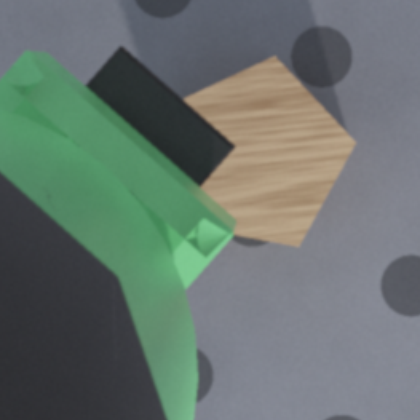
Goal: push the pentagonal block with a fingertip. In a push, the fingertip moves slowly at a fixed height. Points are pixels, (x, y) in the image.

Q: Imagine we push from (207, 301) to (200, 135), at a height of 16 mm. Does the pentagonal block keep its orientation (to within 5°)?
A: No
